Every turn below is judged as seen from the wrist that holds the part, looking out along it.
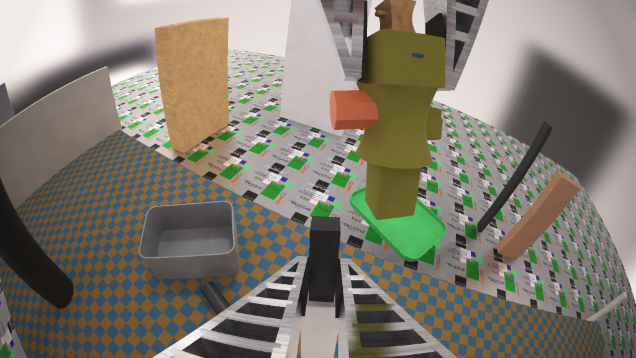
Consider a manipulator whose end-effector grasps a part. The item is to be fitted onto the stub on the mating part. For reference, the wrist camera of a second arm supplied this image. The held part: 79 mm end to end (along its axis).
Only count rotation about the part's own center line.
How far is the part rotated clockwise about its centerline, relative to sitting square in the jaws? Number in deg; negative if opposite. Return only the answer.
-9
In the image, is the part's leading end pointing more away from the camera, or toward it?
Away
